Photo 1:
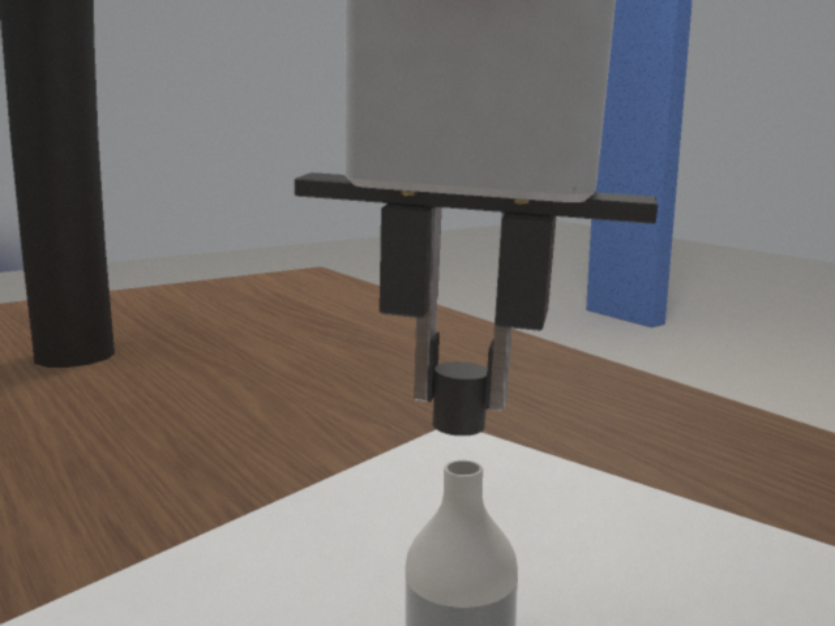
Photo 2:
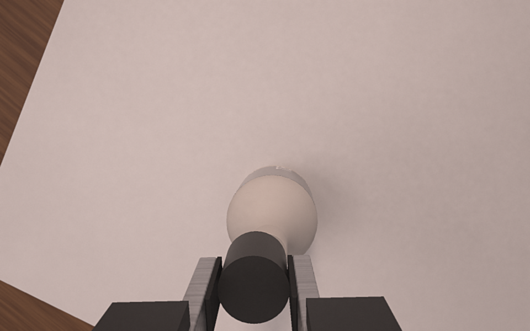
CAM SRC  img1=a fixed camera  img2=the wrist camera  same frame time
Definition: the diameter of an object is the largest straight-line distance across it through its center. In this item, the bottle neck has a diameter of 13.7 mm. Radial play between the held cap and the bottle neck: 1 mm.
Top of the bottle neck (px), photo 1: [463, 467]
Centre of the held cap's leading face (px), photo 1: [458, 426]
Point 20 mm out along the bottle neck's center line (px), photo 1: [464, 413]
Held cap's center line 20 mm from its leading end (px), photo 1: [462, 371]
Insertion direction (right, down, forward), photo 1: [-0.01, 0.97, 0.25]
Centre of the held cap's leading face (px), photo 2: [256, 259]
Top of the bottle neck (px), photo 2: [267, 252]
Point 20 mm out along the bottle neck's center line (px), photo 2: [263, 277]
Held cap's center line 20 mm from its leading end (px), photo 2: [253, 289]
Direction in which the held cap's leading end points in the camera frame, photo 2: [0.01, -0.14, 0.99]
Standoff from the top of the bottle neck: 14.0 mm
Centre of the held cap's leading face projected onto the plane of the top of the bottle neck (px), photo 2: [259, 244]
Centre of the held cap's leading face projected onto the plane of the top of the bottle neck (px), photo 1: [457, 463]
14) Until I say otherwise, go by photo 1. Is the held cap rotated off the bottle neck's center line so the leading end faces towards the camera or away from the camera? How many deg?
0°
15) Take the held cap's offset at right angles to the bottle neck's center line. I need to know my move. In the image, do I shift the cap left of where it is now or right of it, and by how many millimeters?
Right of it, 1.9 mm
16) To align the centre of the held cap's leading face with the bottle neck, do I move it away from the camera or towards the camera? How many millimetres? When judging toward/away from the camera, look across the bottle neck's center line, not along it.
Towards, 3.4 mm
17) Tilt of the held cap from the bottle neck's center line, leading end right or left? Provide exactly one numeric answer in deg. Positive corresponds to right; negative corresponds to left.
-3
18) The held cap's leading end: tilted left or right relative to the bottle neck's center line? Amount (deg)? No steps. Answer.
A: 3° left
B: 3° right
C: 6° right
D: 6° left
A
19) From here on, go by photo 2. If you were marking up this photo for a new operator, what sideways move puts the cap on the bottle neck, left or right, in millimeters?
Right, 3.1 mm
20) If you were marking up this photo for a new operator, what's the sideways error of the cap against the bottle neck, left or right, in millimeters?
Left, 3.1 mm
